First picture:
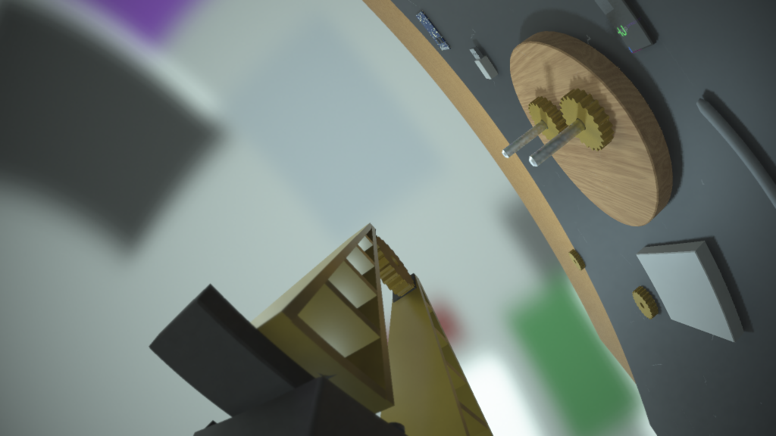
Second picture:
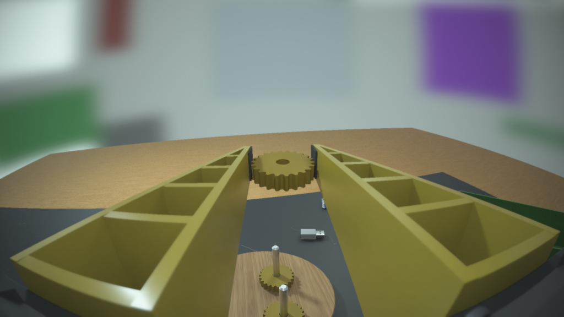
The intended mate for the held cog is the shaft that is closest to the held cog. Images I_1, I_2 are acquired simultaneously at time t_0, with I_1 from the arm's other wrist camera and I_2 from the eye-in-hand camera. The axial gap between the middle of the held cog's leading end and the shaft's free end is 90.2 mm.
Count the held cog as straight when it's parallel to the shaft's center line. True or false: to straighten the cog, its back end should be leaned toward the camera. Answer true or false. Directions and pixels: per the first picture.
false
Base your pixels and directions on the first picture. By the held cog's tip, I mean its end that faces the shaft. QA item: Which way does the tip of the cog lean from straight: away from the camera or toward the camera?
The tip leans 5.7° away from the camera.
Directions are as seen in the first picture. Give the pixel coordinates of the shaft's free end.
(531, 162)
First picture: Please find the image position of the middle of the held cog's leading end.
(395, 260)
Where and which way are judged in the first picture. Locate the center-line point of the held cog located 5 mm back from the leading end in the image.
(387, 266)
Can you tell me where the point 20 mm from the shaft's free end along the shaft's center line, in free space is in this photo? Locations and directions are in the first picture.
(502, 185)
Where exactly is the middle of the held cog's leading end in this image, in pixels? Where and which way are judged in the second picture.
(282, 175)
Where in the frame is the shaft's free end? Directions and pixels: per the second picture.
(283, 286)
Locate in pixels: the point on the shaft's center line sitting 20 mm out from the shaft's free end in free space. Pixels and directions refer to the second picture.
(283, 268)
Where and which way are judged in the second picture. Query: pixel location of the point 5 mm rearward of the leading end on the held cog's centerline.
(282, 167)
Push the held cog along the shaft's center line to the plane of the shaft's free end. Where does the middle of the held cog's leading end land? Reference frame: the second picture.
(284, 286)
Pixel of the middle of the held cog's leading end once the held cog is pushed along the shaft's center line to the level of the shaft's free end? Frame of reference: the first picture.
(530, 161)
